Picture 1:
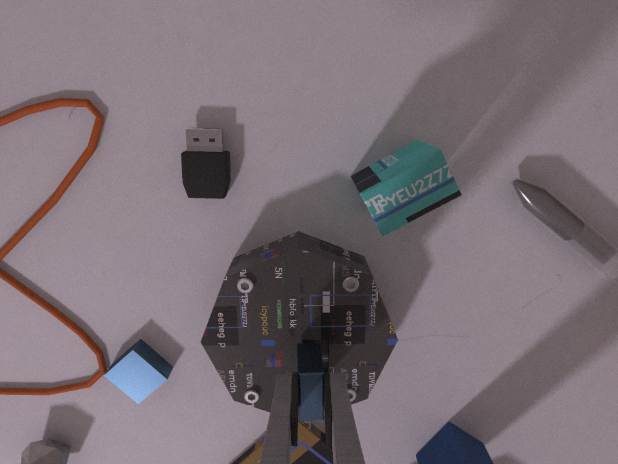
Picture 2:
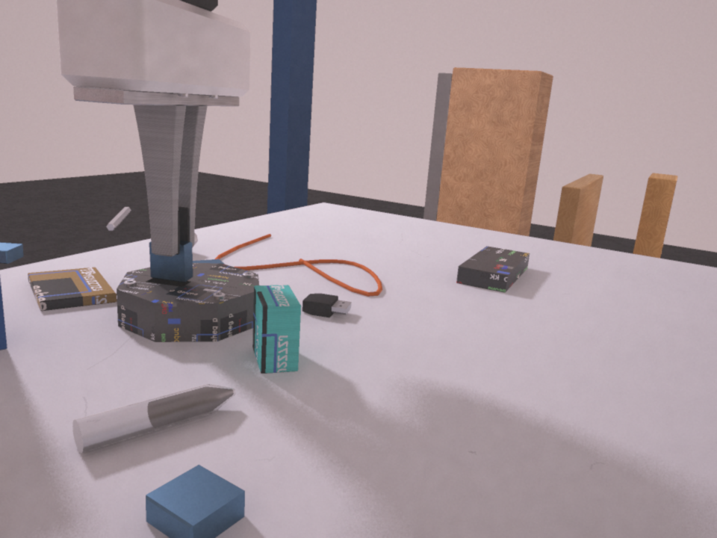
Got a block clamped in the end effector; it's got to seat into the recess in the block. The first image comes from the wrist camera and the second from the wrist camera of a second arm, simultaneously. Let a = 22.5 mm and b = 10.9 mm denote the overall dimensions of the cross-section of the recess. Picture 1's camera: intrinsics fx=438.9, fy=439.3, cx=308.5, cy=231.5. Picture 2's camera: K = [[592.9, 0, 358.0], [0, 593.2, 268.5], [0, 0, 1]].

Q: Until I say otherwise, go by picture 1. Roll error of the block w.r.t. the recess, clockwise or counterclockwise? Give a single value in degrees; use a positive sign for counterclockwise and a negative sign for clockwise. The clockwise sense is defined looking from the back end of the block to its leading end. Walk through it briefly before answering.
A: Across its leading end, its midline runs from (299, 364) to (318, 364)
Matched to the recess, that would run from (299, 364) to (318, 364)
So it's rolled about 0°
So: 0

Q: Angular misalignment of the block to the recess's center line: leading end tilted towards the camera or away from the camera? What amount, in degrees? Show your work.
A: If it were straight, the block would be seen about 34° from end-on
It's seen about 34° from end-on
Its back end leans 34 - 34 = 0°
So: 0 deg

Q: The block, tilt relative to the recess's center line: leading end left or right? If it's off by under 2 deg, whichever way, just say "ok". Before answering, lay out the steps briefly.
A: Leading end at (308, 364)
20 mm back along its center line: (311, 395)
If it were straight, that would be at (308, 395)
The difference has a component of 2.5 px right
At about 2.68 px/mm, that's 2.5 / 2.68 = 0.9 mm
Its back end leans asin(0.9 / 20) = 3° that way, so its leading end points left
So: Left

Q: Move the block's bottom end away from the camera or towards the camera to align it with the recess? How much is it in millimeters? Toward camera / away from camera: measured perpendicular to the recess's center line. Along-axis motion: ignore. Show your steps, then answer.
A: Picture 1: leading end at (308, 364), recess at (315, 363)
Picture 2: leading end at (172, 277), recess at (168, 281)
Let g be the gap along the axis, d the offset away from picture 1's camera, and s the offset to the right in picture 1
s ≈ -2.9 mm
In picture 1 it looks 0.3 mm out along the axis: 0.56 g + 0.83 d + 0.01 s = 0.3
In picture 2 it looks 2.1 mm out along the axis: 0.95 g + 0.14 d - 0.26 s = 2.1
Solving: g = 1.5 mm, d = -0.6 mm
So: Away, 0.6 mm

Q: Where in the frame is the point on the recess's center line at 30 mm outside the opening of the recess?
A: (317, 412)

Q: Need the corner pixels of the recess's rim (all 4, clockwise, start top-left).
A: (302, 340), (328, 339), (328, 386), (303, 386)

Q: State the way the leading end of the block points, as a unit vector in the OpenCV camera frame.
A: [-0.05, -0.30, 0.95]

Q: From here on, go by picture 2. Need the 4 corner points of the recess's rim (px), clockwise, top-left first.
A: (145, 281), (155, 276), (191, 281), (182, 286)

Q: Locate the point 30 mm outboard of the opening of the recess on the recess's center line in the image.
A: (167, 229)

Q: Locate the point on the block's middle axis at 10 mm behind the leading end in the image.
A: (171, 261)

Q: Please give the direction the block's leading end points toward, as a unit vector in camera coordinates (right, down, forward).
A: [-0.06, 0.95, 0.32]

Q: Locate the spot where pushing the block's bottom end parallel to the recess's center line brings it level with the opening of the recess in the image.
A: (172, 280)

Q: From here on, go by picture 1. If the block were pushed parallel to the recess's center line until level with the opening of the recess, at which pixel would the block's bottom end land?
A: (308, 362)

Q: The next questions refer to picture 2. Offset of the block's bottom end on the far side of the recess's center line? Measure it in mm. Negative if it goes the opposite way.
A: 2.3

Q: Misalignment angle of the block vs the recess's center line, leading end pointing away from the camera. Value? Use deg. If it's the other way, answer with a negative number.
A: 2

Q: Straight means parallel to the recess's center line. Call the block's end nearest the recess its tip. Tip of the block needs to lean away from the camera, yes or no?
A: No
